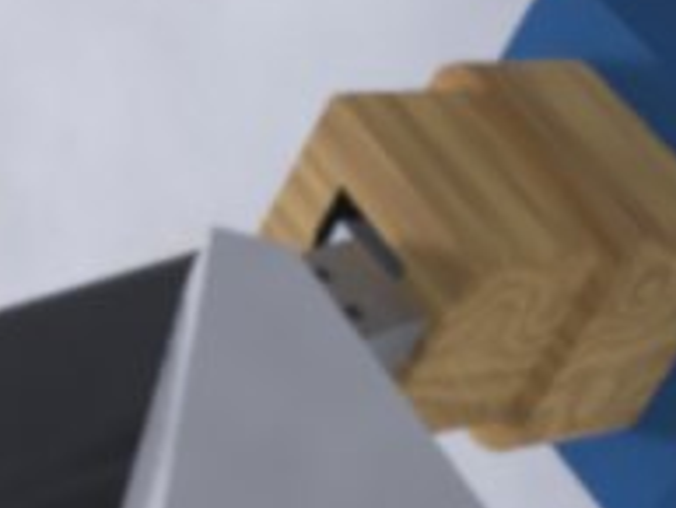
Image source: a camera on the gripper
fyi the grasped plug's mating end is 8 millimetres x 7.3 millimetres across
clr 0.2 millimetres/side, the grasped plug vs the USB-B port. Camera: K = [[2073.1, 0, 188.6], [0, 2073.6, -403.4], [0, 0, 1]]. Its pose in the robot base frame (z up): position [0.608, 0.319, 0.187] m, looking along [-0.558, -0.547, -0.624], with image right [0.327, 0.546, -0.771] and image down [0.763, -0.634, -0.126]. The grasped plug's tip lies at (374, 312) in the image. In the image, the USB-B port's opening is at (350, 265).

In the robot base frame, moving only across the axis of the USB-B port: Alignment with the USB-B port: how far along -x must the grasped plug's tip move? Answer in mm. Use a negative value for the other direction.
4.1
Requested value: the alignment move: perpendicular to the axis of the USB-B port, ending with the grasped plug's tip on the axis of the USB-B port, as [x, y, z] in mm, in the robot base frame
[-4.1, -1.3, 0.0]
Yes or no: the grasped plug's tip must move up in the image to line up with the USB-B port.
yes
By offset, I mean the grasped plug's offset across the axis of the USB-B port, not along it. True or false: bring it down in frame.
False
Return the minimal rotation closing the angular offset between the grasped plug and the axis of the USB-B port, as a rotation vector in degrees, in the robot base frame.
[-4, -7, 0]
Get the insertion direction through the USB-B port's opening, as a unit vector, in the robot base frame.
[0.00, 0.00, -1.00]
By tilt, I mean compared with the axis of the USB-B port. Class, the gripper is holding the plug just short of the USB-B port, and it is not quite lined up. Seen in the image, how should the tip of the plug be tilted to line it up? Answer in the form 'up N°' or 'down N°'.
down 8.5°
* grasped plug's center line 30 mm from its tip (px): (32, 432)
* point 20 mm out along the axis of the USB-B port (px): (133, 287)
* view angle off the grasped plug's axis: 48.0°
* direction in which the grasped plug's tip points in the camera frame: [0.76, -0.02, 0.65]
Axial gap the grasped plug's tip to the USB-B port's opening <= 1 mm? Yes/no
yes
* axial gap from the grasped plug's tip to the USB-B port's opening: 0.8 mm
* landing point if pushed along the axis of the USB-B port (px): (382, 311)
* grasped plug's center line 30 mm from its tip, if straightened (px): (28, 356)
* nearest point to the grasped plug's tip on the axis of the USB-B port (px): (342, 266)
